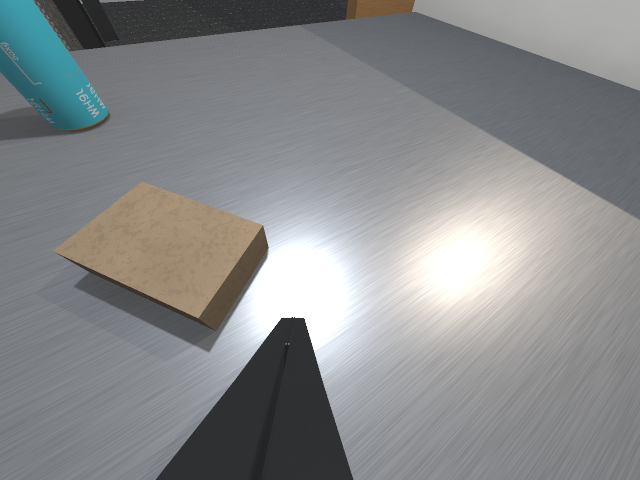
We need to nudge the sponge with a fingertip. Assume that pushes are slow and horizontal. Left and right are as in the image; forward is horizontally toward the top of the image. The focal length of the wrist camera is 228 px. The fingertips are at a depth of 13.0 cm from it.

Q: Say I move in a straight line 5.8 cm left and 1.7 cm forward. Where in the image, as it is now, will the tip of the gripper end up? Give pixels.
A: (198, 300)

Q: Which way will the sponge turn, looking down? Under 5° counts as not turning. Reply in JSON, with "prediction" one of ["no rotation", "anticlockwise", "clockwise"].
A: {"prediction": "clockwise"}
